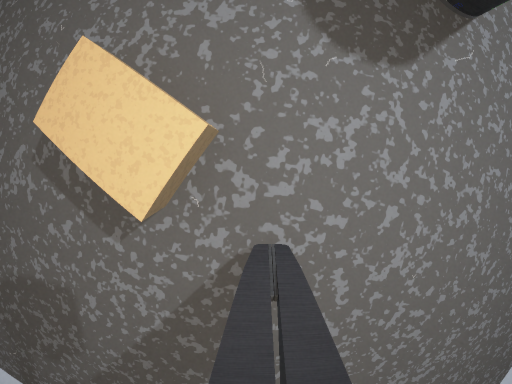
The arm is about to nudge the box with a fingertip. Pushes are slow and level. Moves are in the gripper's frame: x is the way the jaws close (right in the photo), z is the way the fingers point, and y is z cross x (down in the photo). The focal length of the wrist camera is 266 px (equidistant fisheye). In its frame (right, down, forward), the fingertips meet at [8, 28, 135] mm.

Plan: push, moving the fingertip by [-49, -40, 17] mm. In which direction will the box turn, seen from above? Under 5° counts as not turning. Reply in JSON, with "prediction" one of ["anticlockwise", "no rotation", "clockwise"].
{"prediction": "no rotation"}

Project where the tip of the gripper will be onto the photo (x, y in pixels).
[175, 160]
